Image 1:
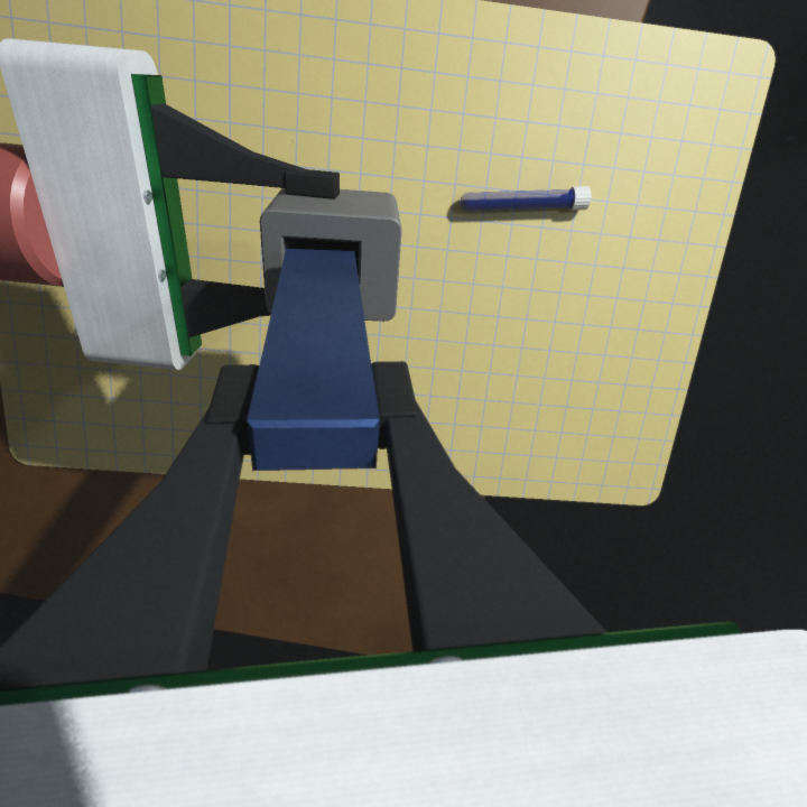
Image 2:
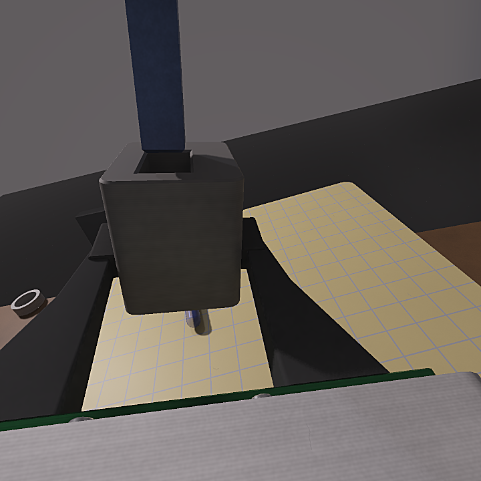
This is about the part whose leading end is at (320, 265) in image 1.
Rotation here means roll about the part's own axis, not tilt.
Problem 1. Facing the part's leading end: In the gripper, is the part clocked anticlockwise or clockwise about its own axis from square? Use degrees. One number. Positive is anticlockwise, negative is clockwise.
2

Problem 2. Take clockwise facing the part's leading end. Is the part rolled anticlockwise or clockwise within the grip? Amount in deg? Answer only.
Anticlockwise, 2°
